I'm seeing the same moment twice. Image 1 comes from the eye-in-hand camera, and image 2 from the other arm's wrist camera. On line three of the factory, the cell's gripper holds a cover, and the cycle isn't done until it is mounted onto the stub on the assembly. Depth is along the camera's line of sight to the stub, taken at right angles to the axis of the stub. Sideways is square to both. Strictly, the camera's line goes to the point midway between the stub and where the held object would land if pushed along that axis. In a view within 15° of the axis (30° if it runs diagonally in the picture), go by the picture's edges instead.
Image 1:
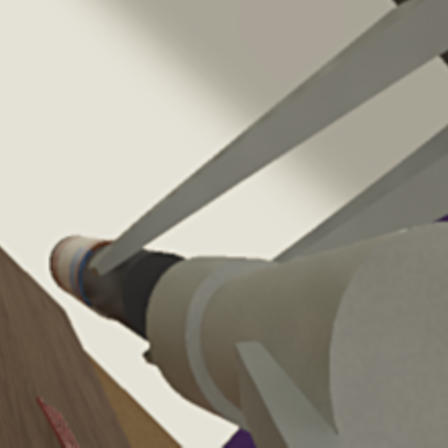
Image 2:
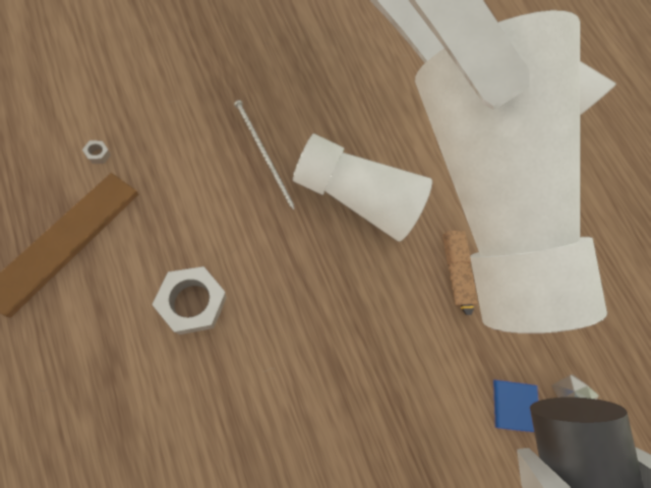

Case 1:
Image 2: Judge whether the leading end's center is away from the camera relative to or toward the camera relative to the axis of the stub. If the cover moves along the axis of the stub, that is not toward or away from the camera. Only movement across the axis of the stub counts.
Toward
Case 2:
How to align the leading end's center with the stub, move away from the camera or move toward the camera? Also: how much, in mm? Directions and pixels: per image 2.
Away, 2.5 mm
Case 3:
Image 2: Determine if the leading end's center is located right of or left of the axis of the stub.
Left
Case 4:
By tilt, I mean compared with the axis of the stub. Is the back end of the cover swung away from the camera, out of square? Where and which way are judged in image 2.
No
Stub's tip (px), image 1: (168, 300)
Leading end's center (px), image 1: (214, 331)
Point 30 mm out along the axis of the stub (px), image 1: (211, 316)
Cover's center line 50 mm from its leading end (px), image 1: (410, 381)
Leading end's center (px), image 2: (540, 317)
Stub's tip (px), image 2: (575, 408)
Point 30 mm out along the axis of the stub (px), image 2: (548, 277)
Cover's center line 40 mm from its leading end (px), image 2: (508, 149)
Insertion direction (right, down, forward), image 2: [0.12, 0.98, -0.14]
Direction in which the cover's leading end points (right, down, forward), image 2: [0.19, 0.98, 0.00]
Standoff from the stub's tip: 21.2 mm
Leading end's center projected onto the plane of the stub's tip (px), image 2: (559, 411)
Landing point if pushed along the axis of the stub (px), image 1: (182, 317)
